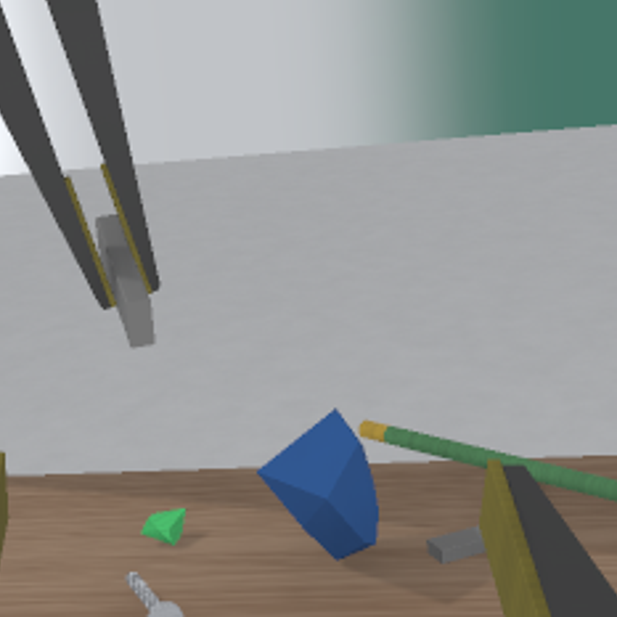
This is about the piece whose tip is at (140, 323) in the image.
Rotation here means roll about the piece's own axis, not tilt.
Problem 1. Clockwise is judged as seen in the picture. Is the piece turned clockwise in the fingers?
yes
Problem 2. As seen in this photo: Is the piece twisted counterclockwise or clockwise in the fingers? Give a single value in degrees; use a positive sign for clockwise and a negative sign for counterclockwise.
12
